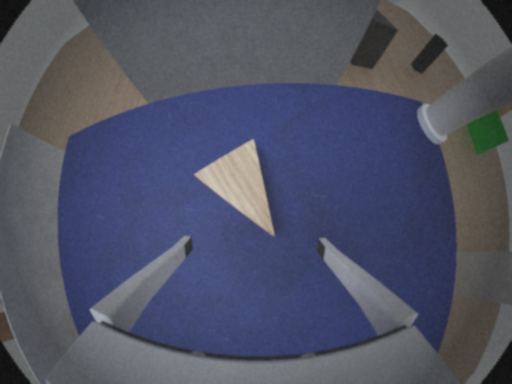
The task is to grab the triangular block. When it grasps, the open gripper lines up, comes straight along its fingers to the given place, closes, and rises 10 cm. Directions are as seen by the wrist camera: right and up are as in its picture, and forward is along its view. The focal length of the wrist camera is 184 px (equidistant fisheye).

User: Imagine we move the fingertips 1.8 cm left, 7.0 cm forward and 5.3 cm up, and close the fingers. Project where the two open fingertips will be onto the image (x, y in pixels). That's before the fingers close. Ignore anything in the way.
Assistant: (196, 183) and (284, 184)

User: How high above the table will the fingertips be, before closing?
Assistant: 0.8 cm

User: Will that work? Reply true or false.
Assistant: true
